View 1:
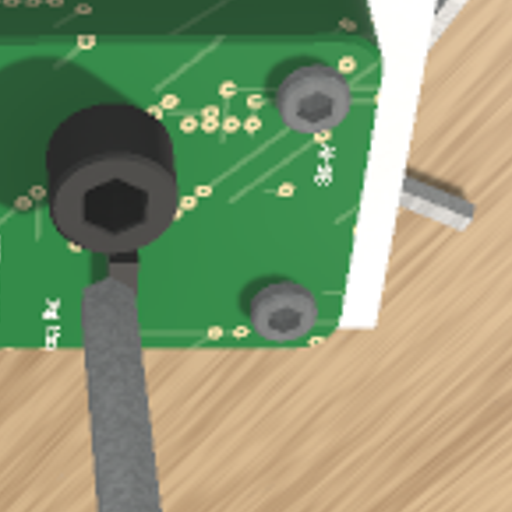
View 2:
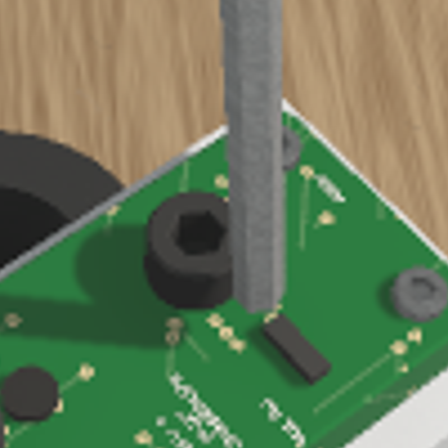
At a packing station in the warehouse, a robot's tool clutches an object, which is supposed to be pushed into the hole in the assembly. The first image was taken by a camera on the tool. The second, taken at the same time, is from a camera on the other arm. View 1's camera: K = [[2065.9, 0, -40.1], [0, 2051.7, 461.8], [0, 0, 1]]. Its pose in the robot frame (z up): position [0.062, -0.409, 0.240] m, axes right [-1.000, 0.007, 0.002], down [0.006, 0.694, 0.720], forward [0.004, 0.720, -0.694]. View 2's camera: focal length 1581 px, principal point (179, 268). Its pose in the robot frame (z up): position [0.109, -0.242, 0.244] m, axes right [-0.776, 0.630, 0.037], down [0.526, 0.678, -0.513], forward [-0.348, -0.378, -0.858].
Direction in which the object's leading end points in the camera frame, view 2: [0.06, 0.61, 0.79]
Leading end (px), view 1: (107, 299)
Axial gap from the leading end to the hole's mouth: 0.5 mm
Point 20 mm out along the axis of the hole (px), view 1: (128, 377)
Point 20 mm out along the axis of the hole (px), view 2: (208, 113)

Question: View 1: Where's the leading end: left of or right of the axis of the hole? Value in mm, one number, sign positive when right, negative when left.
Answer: -1.1

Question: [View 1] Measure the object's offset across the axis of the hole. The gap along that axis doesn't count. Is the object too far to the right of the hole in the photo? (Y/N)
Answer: N
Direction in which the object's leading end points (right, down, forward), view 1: [0.00, -0.61, 0.79]
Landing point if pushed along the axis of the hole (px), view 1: (107, 296)

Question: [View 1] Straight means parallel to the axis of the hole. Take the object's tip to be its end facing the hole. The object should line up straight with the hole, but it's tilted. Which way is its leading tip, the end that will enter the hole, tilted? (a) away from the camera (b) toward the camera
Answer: a

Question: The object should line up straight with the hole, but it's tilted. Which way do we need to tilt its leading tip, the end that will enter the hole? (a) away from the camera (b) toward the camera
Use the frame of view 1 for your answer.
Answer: b
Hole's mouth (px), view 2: (197, 232)

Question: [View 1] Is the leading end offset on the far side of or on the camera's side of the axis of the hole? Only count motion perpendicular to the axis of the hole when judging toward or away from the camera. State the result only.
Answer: Far side
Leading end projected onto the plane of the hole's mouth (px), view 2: (258, 298)
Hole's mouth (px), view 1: (113, 207)

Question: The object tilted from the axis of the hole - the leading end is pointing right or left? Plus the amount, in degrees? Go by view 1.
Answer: 1 degree left
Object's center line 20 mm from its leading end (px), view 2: (255, 161)
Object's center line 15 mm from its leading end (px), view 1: (118, 404)
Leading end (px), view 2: (258, 295)

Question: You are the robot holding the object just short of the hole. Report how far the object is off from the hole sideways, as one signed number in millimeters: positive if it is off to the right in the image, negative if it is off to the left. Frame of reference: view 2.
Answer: +6.8 mm

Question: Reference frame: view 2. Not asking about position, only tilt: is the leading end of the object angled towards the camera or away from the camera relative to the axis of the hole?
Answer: Towards

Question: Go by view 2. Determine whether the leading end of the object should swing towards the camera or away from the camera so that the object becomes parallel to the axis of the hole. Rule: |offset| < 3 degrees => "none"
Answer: Away
